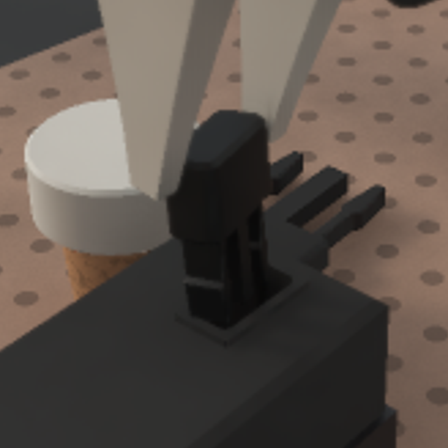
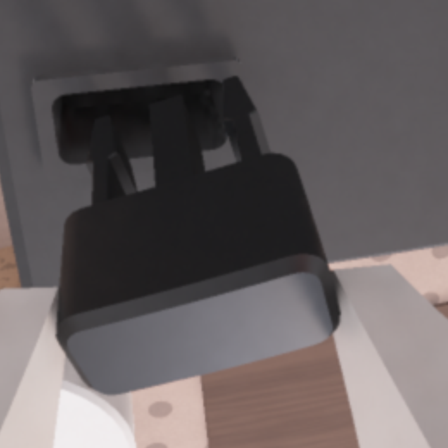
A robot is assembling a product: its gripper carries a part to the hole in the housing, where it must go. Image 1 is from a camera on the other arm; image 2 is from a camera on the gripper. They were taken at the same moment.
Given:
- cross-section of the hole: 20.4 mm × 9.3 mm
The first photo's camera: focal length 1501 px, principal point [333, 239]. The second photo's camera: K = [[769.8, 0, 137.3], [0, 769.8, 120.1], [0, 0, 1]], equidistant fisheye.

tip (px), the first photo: [230, 296]
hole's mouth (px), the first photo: [243, 295]
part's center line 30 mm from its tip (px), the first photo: [215, 149]
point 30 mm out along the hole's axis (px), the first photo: [239, 159]
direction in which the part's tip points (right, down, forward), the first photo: [0.05, 0.88, 0.48]
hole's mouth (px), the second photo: [141, 122]
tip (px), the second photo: [175, 125]
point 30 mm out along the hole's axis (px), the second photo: [167, 274]
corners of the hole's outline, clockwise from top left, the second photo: [49, 95], [225, 77], [228, 148], [59, 166]
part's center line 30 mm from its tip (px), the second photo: [198, 315]
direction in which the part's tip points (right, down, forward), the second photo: [-0.02, -0.53, 0.85]
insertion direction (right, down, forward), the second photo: [-0.07, -0.42, 0.91]
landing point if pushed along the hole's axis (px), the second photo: [173, 117]
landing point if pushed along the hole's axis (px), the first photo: [230, 305]
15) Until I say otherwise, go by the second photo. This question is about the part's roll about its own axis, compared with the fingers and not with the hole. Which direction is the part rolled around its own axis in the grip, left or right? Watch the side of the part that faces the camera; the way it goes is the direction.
left
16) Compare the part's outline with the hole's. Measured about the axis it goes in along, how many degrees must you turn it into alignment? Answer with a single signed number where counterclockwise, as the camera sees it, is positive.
-15 degrees
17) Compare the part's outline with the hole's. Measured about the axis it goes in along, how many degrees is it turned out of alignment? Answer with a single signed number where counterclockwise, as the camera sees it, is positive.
+15 degrees
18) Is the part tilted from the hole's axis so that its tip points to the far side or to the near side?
near side
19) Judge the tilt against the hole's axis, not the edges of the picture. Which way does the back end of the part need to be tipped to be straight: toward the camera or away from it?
The back end needs to be tipped toward the camera.
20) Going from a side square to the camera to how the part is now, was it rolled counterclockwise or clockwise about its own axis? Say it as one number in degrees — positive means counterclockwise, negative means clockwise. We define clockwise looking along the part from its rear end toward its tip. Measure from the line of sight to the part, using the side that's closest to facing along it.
+12
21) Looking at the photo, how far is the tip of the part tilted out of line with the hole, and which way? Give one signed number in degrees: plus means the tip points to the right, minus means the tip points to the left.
4°
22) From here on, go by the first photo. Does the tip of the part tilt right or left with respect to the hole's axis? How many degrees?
right, 3 degrees
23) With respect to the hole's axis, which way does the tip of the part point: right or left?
right
